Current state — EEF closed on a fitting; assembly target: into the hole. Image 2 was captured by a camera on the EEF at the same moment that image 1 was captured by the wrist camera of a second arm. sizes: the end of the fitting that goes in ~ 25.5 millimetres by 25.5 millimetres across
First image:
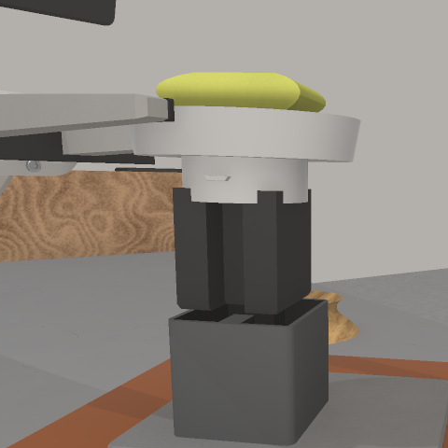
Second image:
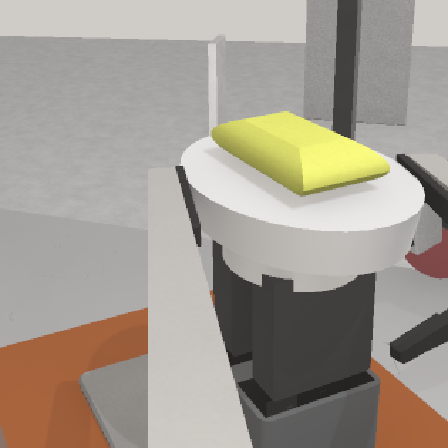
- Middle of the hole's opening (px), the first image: (254, 309)
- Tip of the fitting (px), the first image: (249, 301)
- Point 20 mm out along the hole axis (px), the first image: (252, 233)
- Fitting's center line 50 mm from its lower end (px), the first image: (245, 105)
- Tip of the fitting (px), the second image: (288, 353)
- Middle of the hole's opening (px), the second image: (283, 358)
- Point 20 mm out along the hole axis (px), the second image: (285, 286)
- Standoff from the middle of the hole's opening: 2.1 mm
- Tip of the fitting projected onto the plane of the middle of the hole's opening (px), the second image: (288, 361)
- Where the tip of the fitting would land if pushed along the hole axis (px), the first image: (249, 309)

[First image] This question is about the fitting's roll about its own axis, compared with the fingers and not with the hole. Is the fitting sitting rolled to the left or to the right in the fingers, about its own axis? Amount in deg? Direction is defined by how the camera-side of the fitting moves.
Right, 20.6 degrees

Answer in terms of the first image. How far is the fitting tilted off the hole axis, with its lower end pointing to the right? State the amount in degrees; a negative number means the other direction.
-0.5

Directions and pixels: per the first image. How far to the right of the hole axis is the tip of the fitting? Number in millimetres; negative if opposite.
-1.3

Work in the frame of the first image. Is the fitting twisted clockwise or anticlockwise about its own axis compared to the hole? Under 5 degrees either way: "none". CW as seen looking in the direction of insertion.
none

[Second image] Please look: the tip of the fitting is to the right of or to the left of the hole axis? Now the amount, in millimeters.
Right, 1.1 mm

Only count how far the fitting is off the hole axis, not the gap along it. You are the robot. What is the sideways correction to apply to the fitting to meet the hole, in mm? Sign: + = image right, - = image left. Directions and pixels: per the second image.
-1.1 mm

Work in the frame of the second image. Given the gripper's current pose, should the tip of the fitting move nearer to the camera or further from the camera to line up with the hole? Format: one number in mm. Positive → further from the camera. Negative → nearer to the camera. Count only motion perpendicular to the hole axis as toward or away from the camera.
0.7

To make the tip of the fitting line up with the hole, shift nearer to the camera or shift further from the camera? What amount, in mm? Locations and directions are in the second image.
Further, 0.7 mm
